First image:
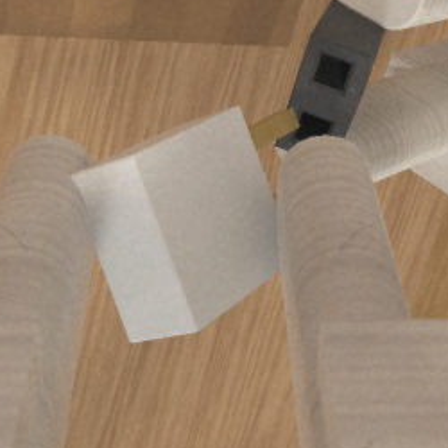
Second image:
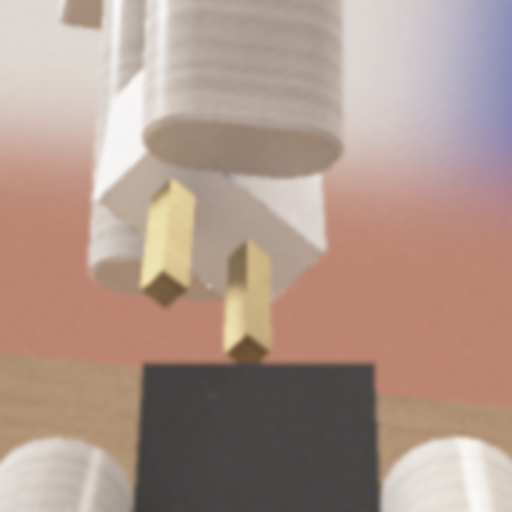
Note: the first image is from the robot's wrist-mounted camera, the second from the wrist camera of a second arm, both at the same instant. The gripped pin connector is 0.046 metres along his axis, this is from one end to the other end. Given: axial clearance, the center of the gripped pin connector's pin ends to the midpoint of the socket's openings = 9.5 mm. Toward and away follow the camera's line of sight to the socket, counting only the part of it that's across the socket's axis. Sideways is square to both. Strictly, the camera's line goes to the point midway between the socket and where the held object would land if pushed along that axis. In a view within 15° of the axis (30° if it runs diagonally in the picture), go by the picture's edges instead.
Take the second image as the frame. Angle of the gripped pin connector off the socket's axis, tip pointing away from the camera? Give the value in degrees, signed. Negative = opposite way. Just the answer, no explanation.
-19
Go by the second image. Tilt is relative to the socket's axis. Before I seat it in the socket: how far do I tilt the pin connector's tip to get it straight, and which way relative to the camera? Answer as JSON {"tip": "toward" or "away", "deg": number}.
{"tip": "away", "deg": 19}
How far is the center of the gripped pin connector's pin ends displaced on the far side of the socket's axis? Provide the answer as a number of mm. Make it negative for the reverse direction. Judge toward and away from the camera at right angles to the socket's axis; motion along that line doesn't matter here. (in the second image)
0.4
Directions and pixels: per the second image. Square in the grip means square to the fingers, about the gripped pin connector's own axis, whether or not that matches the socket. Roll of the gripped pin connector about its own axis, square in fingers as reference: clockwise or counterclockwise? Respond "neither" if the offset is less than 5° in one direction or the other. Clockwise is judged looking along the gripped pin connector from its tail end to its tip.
counterclockwise
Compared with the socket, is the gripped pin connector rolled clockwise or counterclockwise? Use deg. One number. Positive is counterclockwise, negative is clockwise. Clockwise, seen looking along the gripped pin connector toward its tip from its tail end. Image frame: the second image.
43
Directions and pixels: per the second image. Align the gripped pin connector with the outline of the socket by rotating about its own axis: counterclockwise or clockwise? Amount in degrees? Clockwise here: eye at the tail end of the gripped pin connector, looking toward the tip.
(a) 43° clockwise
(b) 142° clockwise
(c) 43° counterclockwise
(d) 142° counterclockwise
a
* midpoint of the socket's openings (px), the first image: (321, 103)
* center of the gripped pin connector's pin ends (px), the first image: (300, 152)
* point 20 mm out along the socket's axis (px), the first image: (297, 150)
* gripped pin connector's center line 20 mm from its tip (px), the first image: (236, 189)
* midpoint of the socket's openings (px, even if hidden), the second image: (259, 392)
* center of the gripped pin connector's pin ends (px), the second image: (206, 321)
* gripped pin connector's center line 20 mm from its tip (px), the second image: (211, 227)
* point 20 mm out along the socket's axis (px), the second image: (260, 246)
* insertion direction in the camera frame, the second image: [0.00, 0.77, -0.64]
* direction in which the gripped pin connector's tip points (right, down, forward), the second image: [0.01, 0.52, -0.85]
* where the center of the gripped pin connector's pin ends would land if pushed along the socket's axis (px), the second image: (204, 393)
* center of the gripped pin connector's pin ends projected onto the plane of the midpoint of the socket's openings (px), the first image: (311, 129)
